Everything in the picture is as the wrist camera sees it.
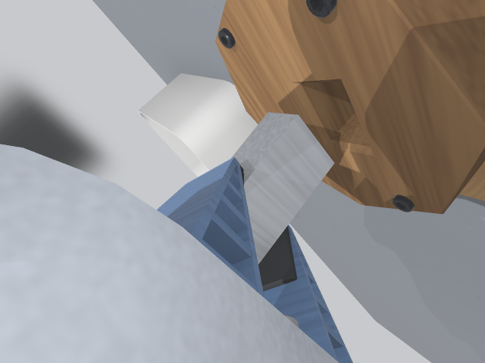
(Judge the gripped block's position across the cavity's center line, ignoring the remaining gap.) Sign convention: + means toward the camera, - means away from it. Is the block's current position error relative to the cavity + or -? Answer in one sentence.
The error is -.
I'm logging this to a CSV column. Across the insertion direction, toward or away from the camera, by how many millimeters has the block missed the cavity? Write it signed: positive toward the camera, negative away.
-4.9
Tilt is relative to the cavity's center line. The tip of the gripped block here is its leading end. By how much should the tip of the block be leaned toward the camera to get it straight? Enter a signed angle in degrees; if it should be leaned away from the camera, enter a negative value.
-4°
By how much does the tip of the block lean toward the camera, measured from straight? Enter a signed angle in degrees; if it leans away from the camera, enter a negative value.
4°
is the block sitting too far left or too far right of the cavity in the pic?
too far left
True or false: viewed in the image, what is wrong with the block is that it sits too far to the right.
False
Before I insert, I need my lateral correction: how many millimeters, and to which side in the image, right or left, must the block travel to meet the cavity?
2.8 mm, right
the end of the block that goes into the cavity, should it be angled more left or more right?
right
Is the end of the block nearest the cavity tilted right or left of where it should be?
left
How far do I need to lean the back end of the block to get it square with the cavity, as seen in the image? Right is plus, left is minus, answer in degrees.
-6°
